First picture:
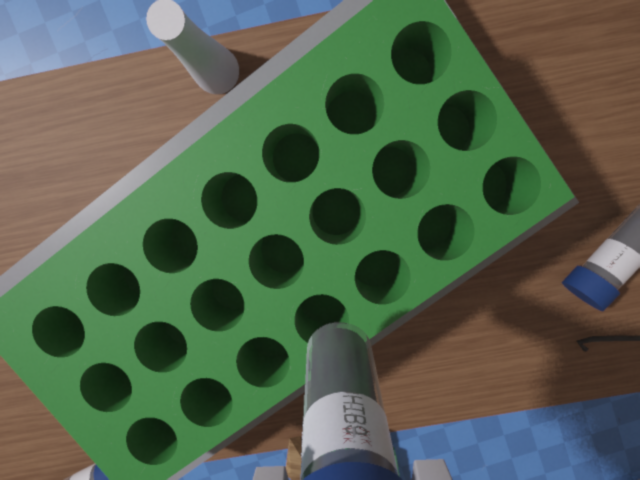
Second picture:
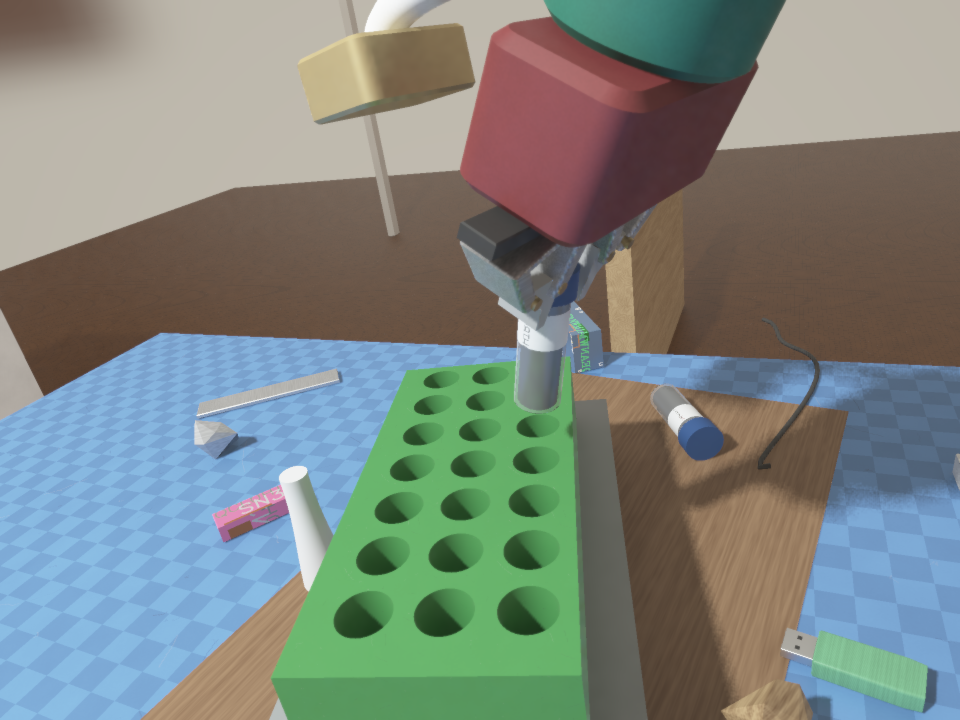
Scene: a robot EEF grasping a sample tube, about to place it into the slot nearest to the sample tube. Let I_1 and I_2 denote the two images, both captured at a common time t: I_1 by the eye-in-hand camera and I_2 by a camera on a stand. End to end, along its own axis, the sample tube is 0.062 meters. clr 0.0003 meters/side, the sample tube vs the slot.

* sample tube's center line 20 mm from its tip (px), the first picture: [342, 394]
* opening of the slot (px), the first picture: [321, 320]
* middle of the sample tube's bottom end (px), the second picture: [537, 401]
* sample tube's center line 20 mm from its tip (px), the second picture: [540, 360]
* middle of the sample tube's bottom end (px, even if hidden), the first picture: [339, 348]
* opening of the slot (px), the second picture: [536, 459]
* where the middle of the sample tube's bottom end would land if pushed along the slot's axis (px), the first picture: [337, 319]
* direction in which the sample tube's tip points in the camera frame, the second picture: [-0.02, 0.84, 0.54]
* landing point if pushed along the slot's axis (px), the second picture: [543, 452]
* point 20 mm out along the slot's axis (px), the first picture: [320, 341]

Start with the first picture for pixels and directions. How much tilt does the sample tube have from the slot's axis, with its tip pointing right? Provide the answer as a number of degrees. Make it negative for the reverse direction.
-1

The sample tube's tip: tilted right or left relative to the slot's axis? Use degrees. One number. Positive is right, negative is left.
-1

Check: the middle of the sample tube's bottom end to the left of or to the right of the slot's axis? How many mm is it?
5.8 mm right

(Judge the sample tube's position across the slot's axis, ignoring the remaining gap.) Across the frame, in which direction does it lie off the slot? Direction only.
right
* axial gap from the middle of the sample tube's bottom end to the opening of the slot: 26.0 mm
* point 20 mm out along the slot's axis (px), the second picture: [530, 420]

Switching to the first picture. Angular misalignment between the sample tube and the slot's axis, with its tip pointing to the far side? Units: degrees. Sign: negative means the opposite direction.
-12

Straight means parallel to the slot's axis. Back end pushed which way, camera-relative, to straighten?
Toward the camera.
